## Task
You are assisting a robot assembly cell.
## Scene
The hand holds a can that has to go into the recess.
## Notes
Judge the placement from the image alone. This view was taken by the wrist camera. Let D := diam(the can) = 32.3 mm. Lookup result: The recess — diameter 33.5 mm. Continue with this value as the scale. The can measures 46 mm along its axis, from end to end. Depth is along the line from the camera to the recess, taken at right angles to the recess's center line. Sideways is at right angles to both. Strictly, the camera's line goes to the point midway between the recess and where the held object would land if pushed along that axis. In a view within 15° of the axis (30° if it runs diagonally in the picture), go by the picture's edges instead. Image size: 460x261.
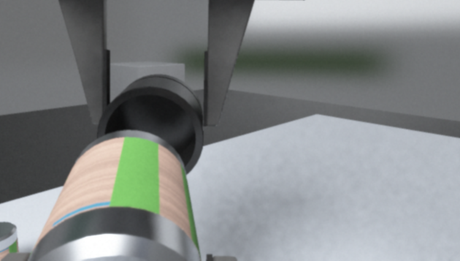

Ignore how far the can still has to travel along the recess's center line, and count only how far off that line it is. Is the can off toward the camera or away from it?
away
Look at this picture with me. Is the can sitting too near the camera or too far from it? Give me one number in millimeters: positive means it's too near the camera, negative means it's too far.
-3.2 mm
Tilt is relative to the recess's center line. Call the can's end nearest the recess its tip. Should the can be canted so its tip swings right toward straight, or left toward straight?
Right
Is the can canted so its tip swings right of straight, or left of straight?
Left
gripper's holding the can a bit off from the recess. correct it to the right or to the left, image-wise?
to the right
